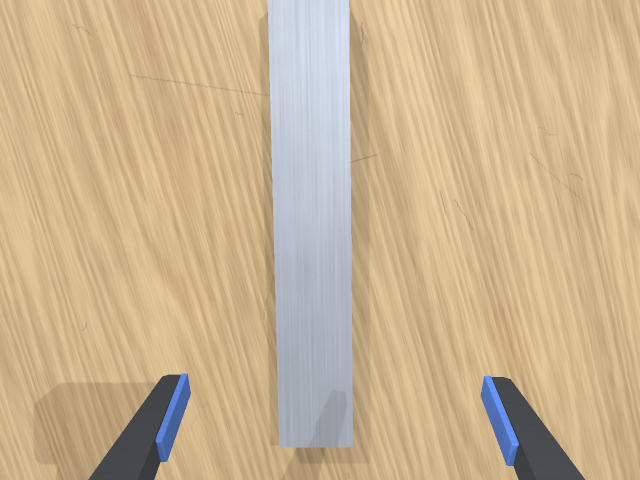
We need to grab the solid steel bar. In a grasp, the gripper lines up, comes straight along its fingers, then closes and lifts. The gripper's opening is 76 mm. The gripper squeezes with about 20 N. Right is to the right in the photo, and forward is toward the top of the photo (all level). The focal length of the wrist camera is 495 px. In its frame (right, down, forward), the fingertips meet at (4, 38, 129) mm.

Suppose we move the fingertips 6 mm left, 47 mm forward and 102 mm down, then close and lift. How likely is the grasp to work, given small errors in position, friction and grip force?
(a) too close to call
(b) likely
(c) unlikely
a
